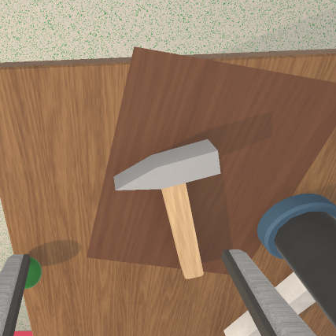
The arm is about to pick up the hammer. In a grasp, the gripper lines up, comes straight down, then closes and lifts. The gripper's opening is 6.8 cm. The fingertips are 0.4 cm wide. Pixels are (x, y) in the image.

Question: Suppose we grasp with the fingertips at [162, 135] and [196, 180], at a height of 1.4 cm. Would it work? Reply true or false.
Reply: true
